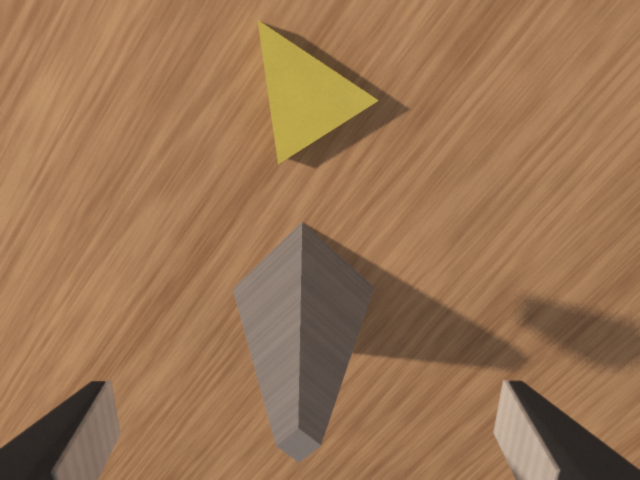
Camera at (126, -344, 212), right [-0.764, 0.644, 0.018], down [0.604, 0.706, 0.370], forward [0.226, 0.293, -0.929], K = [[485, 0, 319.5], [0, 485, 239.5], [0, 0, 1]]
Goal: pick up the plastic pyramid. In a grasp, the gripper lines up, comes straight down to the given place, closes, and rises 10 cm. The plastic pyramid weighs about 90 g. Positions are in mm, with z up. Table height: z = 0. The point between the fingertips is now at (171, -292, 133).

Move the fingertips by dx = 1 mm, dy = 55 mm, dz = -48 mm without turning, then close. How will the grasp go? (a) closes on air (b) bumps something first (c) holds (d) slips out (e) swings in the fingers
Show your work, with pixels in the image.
Open fingertips: (297, 408) and (531, 407)
Their height above the table: 84 mm
Way in: a finger hits the plastic pyramid at (293, 458).
Answer: b
